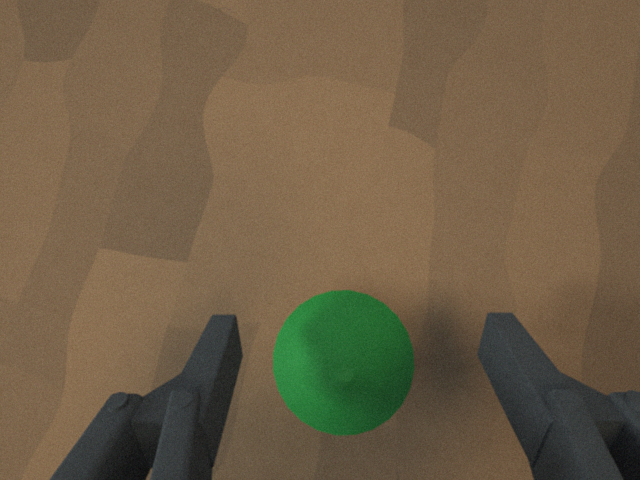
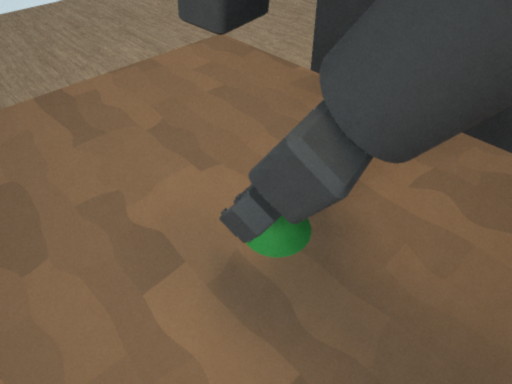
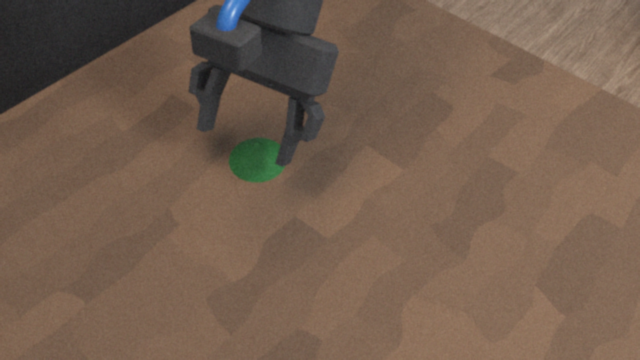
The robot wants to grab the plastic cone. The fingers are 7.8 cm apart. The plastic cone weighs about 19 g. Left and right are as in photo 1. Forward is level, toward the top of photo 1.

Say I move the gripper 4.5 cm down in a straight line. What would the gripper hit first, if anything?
The table
